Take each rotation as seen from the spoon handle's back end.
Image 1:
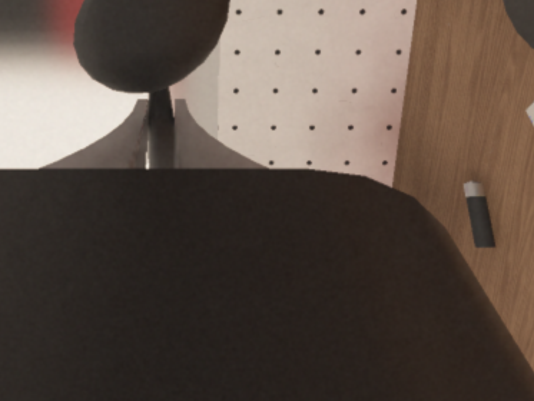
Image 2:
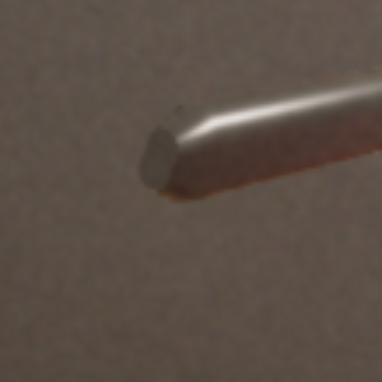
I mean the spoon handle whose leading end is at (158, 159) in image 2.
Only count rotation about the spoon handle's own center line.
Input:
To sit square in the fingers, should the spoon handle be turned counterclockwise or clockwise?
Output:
clockwise
